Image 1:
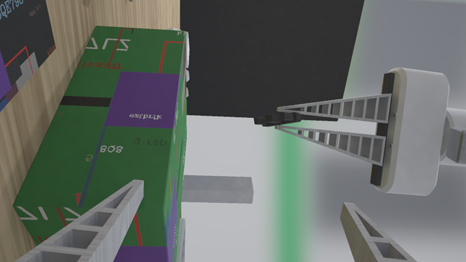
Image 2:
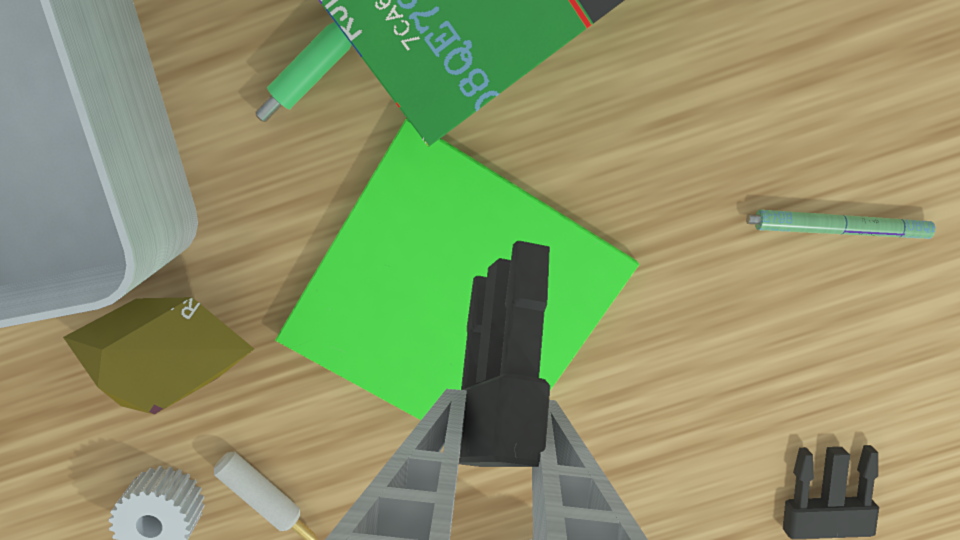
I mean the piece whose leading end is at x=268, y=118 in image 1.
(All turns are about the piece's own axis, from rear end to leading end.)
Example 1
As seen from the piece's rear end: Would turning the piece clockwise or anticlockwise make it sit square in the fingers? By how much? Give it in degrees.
15° anticlockwise
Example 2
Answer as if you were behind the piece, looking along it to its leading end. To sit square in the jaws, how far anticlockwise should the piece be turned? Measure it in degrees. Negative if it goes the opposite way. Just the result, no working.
15
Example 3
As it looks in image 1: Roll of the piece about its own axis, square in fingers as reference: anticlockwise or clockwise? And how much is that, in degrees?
15° anticlockwise
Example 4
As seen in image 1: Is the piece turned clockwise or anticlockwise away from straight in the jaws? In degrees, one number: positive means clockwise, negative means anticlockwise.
-15
